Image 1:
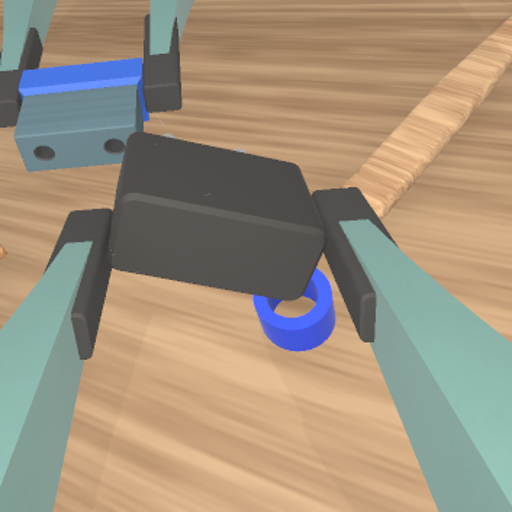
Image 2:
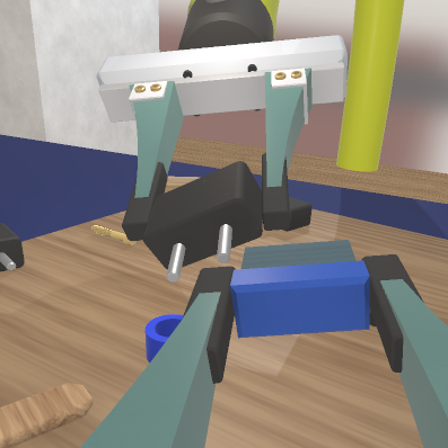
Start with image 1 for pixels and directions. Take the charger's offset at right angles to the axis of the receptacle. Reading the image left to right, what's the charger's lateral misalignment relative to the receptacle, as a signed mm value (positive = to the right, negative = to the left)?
+32 mm
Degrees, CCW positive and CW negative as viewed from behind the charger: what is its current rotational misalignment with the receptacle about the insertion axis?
-19.6°
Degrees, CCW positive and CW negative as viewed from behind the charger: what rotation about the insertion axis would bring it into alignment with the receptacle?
19.6°
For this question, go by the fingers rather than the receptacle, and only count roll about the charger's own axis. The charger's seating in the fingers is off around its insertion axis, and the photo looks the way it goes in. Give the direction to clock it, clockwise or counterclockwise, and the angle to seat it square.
counterclockwise, 19.4°
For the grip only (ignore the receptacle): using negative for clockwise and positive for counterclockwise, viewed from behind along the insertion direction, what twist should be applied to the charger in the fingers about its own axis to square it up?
19.4°
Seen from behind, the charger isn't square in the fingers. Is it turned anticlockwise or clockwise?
clockwise
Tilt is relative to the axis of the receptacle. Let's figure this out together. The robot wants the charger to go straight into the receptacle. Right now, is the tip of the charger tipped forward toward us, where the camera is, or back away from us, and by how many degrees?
Back away from us, 15.2 degrees.
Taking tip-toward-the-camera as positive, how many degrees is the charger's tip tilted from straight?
-15.2 degrees
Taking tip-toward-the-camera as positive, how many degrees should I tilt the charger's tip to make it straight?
15.2 degrees
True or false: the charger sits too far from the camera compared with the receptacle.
False
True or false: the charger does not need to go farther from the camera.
False
